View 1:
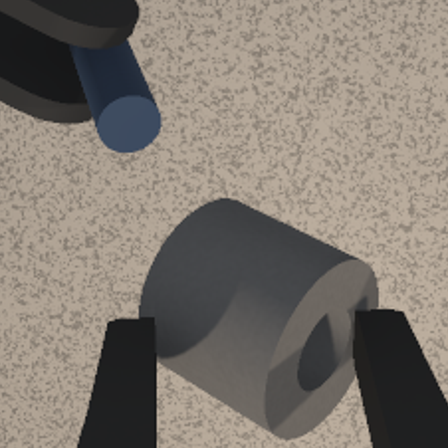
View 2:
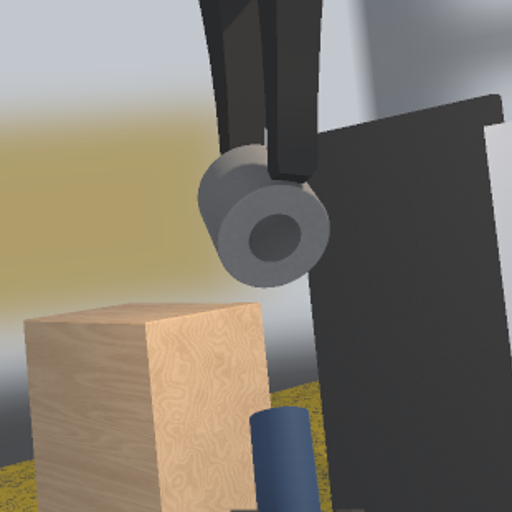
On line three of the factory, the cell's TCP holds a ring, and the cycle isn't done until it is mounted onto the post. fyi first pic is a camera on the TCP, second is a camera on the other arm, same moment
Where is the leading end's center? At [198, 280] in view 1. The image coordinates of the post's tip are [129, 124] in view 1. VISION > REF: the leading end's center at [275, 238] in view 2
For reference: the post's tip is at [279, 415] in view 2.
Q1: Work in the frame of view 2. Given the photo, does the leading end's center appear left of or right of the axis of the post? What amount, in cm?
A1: right, 0.28 cm
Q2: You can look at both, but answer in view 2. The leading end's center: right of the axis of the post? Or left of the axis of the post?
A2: right
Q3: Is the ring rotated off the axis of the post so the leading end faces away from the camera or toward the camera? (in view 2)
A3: toward
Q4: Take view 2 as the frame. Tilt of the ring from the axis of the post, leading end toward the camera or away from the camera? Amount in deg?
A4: toward, 31.9°
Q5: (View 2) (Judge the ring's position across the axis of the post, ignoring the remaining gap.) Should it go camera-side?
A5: Yes.
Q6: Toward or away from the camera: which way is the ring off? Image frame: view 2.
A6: Away from the camera
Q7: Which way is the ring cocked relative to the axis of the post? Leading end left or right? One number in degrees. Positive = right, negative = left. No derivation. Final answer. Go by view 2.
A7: 12.1
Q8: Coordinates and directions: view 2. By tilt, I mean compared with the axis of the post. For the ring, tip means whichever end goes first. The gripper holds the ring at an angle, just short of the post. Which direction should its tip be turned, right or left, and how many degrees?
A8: Left, 12.1 degrees
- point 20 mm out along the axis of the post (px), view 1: [156, 193]
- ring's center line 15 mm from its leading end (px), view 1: [287, 329]
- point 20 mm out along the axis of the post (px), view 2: [267, 307]
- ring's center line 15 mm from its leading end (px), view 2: [256, 204]
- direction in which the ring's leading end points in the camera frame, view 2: [0.29, 0.40, -0.87]
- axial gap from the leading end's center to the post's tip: 3.59 cm
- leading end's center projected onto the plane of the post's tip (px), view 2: [295, 419]
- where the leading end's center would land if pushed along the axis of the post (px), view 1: [144, 144]
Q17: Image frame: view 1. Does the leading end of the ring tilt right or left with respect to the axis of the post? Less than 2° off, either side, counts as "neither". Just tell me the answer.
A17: left
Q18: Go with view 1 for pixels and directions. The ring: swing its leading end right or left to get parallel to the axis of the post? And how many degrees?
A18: right, 32.5°
